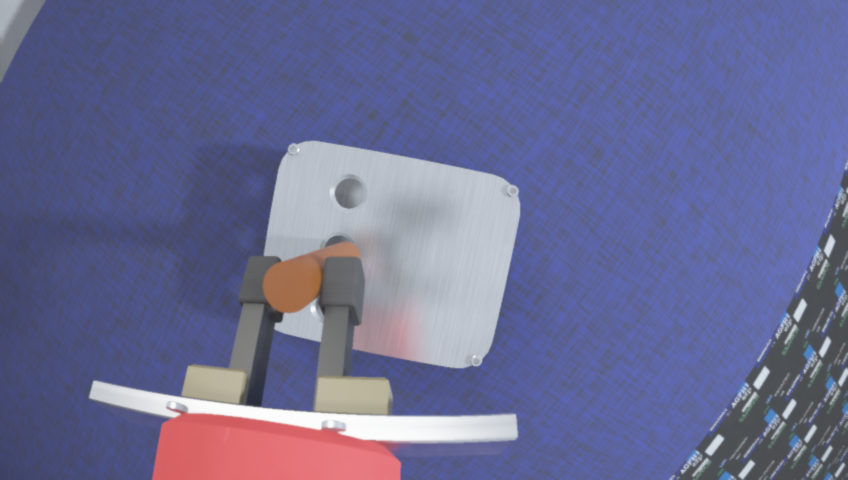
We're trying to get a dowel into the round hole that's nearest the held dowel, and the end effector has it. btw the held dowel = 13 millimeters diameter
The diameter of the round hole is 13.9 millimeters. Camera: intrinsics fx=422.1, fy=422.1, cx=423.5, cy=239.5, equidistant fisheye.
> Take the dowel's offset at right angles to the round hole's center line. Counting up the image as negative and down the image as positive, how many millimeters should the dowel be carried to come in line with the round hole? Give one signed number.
-2.0 mm
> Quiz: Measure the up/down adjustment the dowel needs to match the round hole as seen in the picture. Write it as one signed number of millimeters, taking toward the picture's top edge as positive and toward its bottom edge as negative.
+2.0 mm
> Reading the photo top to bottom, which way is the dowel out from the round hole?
Toward the bottom
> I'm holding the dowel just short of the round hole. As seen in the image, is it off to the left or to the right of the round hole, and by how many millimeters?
To the right, 4.6 mm
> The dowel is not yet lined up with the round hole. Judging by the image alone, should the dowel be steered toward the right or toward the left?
Toward the left
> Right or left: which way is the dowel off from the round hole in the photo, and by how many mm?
Right, 4.6 mm
